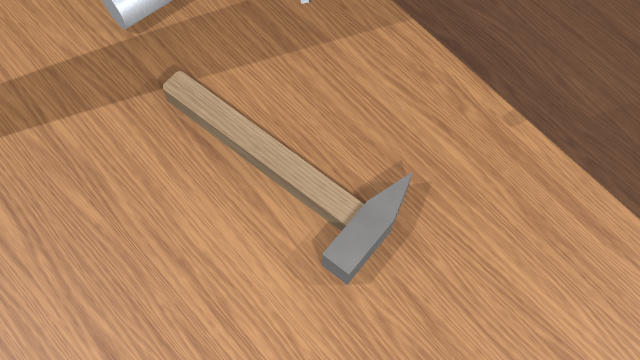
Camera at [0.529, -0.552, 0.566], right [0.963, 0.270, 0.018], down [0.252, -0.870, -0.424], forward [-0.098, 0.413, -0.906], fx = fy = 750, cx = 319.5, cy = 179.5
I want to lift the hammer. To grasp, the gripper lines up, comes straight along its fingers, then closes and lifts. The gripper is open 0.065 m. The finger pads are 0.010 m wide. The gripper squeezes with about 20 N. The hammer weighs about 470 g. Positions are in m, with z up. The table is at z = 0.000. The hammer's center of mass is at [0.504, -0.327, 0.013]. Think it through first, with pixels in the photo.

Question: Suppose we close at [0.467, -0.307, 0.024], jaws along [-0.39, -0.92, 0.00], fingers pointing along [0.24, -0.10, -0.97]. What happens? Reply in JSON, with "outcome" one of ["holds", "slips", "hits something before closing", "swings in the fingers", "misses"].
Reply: Open fingertips: [289, 211] and [340, 154]
Their height above the table: 0.024 m
Way in: clear.
Between the pads: nothing. They close 0.003 m short of it.
Answer: {"outcome": "misses"}
